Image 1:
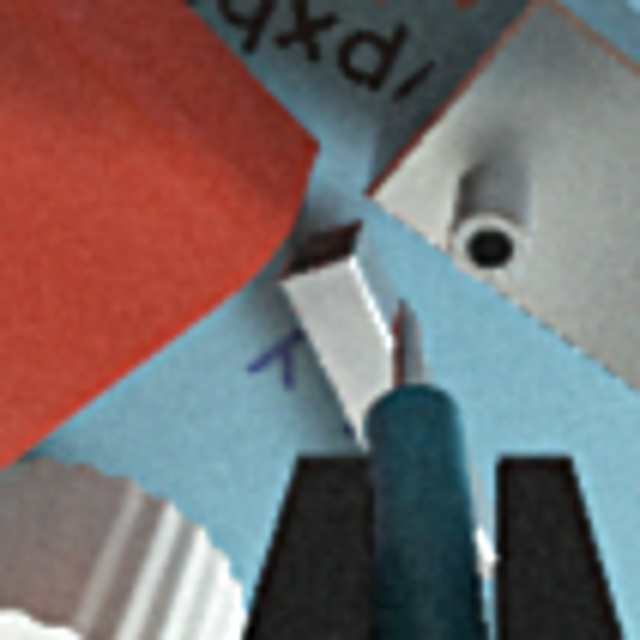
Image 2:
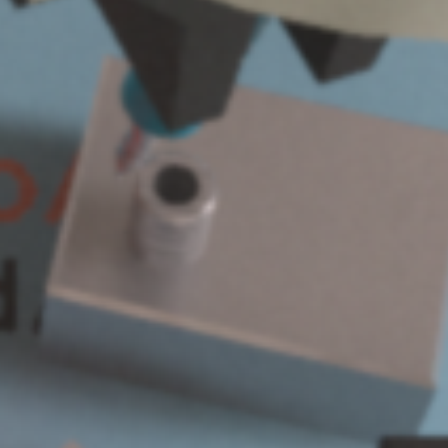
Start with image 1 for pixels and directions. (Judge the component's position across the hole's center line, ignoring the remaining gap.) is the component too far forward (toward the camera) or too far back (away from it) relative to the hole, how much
too far back, 1.7 mm
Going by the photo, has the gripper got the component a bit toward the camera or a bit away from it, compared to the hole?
A bit away from the camera, 1.7 mm.
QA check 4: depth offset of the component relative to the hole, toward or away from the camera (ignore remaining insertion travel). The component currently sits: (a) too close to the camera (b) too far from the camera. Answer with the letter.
b
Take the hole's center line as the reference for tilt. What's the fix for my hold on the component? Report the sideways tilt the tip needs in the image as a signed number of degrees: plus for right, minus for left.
10°
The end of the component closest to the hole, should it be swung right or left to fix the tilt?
It should be swung right.
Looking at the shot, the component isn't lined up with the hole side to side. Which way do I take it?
Right
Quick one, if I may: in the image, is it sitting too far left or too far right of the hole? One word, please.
left
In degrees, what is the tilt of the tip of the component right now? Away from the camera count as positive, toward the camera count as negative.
-5°
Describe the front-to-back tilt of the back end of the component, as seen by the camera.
Leaning away from the camera
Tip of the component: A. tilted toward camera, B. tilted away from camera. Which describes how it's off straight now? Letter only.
A
